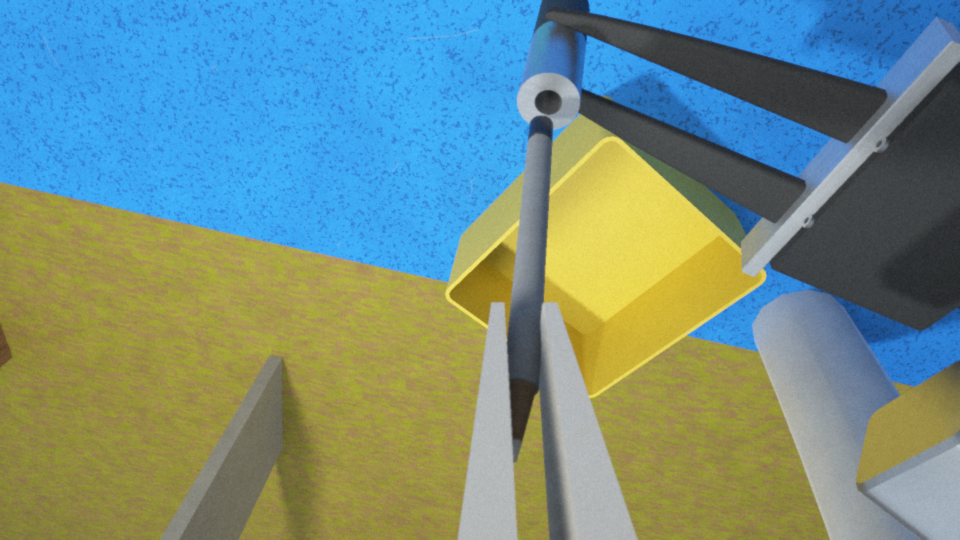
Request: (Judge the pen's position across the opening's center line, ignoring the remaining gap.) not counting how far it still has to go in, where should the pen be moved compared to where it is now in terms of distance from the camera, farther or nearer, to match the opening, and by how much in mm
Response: nearer, 2.4 mm
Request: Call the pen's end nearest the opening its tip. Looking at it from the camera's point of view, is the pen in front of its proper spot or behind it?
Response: behind
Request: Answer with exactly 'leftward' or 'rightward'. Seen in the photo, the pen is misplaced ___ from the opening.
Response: leftward
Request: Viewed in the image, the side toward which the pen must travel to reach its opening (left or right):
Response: Right
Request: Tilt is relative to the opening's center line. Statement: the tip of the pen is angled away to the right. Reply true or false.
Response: false
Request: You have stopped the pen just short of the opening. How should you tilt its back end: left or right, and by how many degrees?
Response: Left, 3.3°
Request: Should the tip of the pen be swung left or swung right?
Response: It should be swung right.
